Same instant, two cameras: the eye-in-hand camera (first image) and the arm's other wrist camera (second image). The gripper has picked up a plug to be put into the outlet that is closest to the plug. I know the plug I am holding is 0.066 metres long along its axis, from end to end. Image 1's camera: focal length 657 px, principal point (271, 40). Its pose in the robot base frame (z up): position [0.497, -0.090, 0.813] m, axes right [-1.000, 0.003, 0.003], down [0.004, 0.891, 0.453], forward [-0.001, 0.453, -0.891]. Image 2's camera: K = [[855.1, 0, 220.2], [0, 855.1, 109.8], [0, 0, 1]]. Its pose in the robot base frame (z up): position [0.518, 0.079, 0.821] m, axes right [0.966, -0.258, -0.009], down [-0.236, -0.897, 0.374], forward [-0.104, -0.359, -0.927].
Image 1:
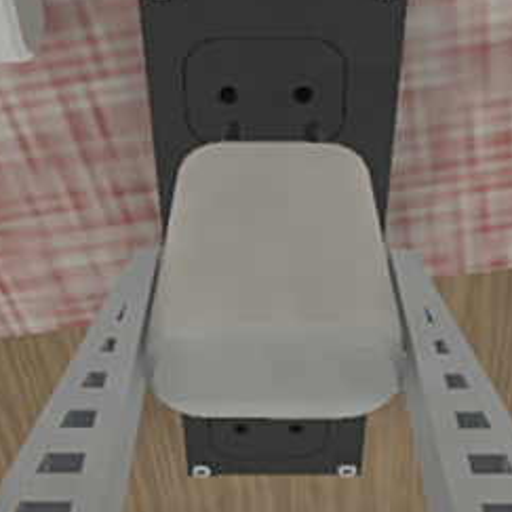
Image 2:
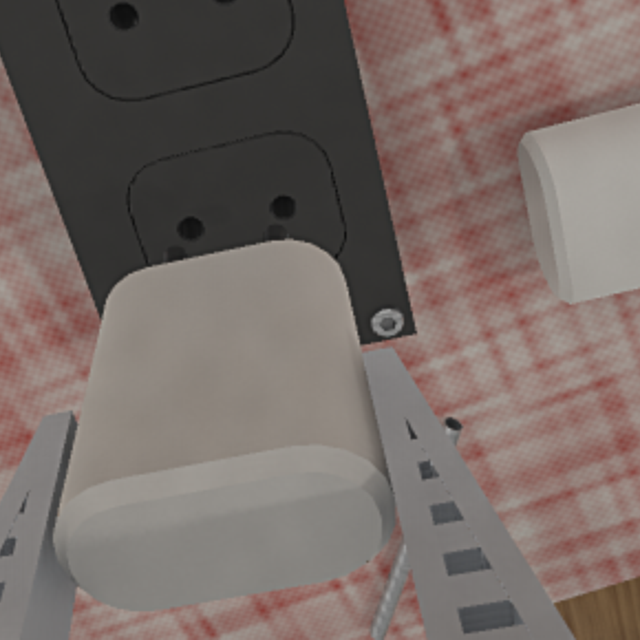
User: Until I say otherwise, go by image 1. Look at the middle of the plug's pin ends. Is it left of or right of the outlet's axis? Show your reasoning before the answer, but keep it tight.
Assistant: Tip at (273, 128), outlet at (265, 95)
Gap along the axis ≈ 11.8 mm
Pushed straight in, it lands at (272, 101)
Its miss has a component of 7.6 px right
Scale that way ≈ 3.94 px/mm
Offset = 7.6 / 3.94 = 1.9 mm
Answer: Right

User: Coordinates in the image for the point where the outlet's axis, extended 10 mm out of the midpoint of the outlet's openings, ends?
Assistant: (265, 117)

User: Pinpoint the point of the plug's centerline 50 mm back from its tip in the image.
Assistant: (274, 296)

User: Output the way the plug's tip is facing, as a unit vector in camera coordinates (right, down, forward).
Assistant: [0.00, -0.45, 0.89]

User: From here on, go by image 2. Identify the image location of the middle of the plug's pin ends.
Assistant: (225, 243)

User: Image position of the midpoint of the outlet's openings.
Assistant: (237, 218)

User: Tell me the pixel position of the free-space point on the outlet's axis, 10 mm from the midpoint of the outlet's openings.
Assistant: (237, 244)

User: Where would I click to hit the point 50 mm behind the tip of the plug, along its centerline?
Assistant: (223, 441)

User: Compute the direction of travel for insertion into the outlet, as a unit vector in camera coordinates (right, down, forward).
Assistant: [0.01, -0.37, 0.93]

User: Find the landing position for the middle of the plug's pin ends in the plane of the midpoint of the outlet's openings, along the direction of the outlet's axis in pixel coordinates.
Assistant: (225, 212)

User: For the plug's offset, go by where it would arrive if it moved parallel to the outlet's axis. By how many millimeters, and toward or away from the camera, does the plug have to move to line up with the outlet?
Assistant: 1.3 mm away from the camera.

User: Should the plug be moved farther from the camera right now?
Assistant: Yes

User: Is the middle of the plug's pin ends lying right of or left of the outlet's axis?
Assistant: Left

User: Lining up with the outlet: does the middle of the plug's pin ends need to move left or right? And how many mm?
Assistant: Right, 2.3 mm
